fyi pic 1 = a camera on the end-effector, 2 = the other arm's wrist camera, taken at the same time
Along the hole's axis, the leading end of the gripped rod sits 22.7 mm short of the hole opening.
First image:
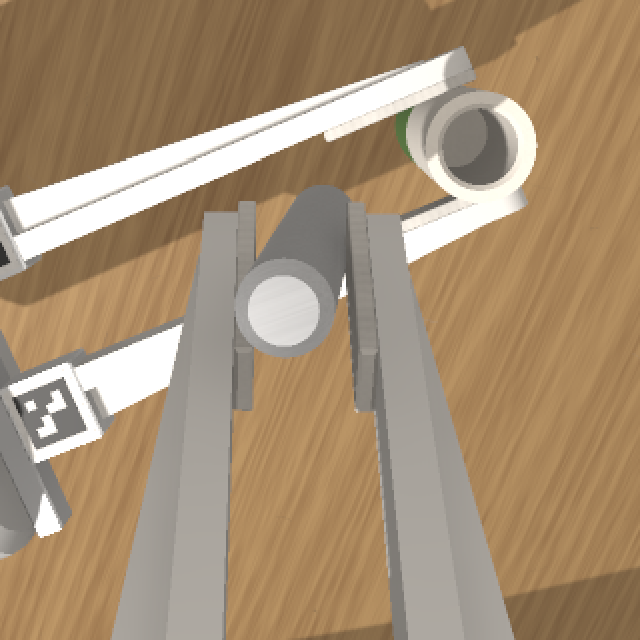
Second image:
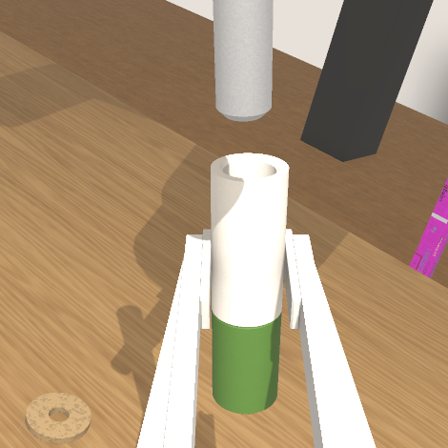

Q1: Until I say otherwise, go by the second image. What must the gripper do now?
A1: Tilt the gripped rod's rear end 4.1 deg away from the viewer, pivoting on its tip. Shift the gripped rod 2 mm to the right and 30 mm away from the viewer. Then guide it straight in.
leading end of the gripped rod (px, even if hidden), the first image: (323, 216)
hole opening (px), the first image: (480, 147)
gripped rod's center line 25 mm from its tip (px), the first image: (314, 237)
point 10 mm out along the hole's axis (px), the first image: (488, 151)
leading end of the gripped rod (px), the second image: (243, 114)
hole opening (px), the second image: (249, 166)
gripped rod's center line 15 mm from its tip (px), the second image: (243, 36)
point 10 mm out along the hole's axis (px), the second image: (250, 128)
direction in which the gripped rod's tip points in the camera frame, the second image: [0.02, 0.84, 0.55]
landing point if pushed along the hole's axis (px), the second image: (242, 218)
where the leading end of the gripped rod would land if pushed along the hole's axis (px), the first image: (320, 201)
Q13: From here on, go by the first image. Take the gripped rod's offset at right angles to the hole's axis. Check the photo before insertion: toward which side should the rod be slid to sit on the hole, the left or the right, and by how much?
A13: The right, 28 mm
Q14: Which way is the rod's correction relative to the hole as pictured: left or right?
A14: Right
